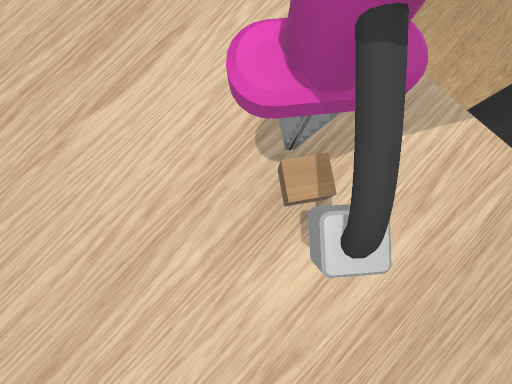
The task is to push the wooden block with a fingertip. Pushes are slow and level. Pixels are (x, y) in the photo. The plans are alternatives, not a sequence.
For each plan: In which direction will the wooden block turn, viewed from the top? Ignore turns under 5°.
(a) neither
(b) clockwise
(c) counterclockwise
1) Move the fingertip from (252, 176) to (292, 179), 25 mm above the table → a
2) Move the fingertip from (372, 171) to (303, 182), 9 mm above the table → a
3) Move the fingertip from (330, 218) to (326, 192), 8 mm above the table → c
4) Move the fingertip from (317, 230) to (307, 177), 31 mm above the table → a
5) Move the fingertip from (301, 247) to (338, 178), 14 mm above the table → c
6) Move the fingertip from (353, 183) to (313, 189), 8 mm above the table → b
